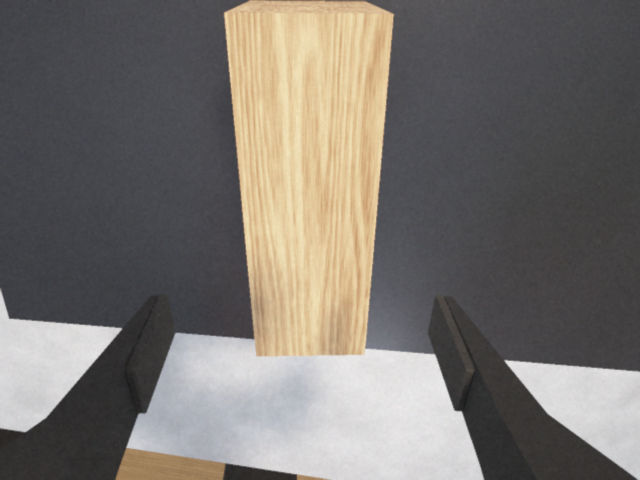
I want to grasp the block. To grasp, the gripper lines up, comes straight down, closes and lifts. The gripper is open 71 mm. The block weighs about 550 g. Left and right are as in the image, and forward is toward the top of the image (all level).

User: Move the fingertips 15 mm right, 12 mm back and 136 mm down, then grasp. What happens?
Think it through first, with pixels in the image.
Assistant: Open fingertips: (268, 166) and (396, 168)
Their height above the table: 37 mm
Way in: a finger hits the block at (257, 219).
Answer: A finger hits the block on the way in.

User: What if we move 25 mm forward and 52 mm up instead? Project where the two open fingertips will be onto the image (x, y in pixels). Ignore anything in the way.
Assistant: (46, 423) and (539, 419)

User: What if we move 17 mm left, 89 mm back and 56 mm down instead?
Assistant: (197, 379) and (344, 378)

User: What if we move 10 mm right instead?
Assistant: (209, 312) and (466, 313)

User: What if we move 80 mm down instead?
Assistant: (220, 190) and (385, 192)

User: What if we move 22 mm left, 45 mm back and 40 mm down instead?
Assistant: (162, 335) and (339, 335)

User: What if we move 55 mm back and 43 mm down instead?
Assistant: (221, 345) and (389, 345)

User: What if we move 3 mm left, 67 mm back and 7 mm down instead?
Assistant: (202, 442) and (395, 440)

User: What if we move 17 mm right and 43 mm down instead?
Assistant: (252, 233) and (449, 235)
